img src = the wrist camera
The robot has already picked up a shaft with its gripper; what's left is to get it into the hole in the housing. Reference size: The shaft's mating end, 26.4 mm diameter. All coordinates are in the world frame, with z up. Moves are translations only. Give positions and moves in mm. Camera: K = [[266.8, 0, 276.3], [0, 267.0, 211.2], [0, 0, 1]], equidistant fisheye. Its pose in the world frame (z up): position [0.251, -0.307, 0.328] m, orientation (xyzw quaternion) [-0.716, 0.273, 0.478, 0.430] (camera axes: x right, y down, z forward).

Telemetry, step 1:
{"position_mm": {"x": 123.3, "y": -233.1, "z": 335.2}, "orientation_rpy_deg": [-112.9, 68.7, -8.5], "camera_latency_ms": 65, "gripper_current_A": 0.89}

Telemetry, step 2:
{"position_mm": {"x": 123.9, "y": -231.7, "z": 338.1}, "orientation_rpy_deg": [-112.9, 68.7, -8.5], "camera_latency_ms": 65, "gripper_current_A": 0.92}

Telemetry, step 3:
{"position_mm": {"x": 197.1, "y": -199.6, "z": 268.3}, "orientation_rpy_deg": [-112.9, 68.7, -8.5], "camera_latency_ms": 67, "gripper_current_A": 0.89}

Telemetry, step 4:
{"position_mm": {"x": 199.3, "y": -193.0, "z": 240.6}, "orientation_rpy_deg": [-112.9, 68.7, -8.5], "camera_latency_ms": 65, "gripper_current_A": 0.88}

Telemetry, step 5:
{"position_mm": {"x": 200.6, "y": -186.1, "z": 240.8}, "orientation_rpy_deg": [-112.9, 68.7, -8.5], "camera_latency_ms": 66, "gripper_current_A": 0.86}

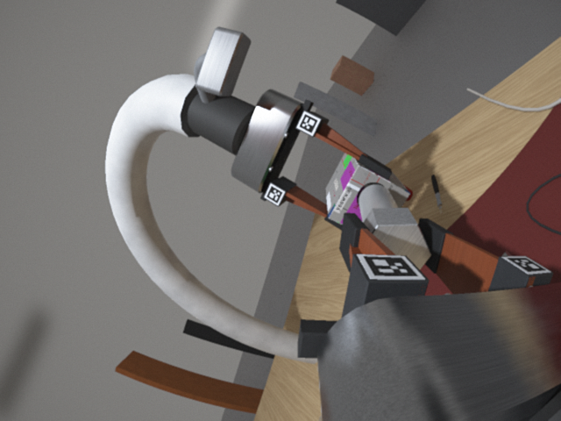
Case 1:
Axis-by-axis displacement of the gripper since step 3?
{"x": 3.5, "y": 13.5, "z": -27.5}
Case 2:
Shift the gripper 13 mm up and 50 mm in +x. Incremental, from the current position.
{"x": 50.0, "y": 0.0, "z": 13.0}
